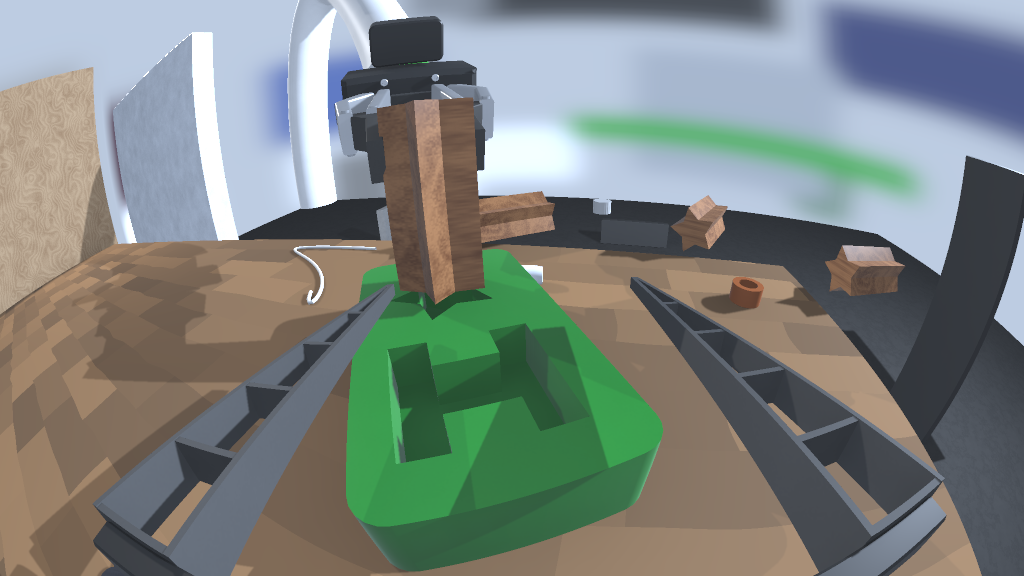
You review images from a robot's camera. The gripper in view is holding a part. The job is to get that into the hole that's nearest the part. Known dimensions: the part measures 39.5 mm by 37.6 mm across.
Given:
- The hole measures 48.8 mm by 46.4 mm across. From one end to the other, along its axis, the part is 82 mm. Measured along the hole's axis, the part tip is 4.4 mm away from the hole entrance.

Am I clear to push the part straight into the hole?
Yes. It's lined up and straight, so guide it straight in.
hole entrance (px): [442, 292]
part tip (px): [443, 283]
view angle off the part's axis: 66 degrees
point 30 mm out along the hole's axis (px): [435, 231]
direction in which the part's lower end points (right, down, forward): [0.04, 0.90, 0.43]
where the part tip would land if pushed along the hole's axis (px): [445, 291]
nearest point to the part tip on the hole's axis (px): [441, 283]
